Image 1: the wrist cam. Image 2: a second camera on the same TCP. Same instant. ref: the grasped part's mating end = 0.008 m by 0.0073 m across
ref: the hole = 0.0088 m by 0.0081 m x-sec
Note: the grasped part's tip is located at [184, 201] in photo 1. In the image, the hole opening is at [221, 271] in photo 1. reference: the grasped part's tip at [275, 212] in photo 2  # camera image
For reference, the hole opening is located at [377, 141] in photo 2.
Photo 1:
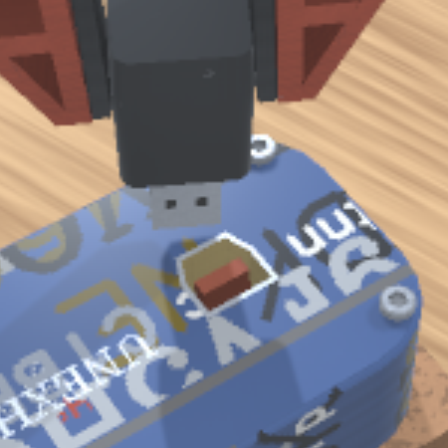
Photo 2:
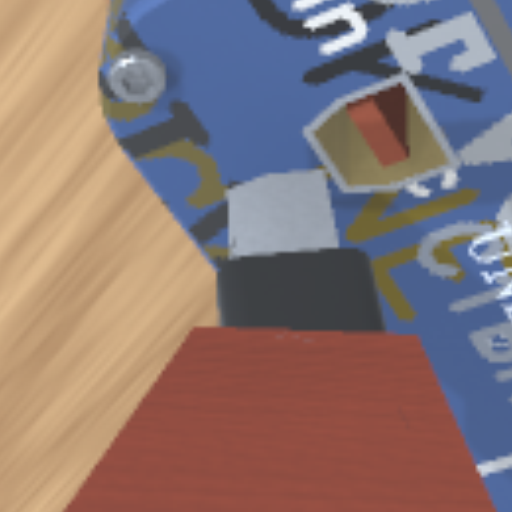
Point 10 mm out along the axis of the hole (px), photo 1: [218, 218]
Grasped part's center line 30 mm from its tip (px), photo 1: [179, 45]
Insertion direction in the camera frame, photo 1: [0.03, 0.60, 0.80]
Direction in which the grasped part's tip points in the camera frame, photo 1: [-0.02, 0.48, 0.88]
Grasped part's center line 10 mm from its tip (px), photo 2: [290, 301]
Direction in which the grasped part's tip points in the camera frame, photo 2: [-0.08, -0.72, 0.69]
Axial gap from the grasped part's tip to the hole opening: 4 mm
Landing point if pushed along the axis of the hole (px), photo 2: [277, 175]
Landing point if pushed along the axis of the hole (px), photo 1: [186, 223]

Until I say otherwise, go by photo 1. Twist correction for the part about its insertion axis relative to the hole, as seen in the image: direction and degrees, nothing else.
counterclockwise 27.6°

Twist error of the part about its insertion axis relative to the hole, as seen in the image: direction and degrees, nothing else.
clockwise 27.6°

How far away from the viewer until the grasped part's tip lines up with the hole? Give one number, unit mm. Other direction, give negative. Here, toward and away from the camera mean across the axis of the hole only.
-8

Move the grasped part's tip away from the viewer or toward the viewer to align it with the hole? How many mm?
Toward, 8 mm

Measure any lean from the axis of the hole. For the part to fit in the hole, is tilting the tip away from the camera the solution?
No

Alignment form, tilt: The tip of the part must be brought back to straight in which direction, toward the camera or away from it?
The tip must be brought back 8.5° toward the camera.

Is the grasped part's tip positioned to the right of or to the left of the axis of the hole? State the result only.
Left

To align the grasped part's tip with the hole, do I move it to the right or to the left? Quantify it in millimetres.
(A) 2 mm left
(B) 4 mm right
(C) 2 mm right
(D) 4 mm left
B

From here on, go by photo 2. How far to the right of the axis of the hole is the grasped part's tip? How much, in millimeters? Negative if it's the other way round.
-8

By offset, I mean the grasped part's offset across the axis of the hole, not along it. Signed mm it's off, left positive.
8 mm

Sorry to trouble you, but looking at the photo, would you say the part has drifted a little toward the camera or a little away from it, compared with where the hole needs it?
away

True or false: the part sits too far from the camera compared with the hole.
True
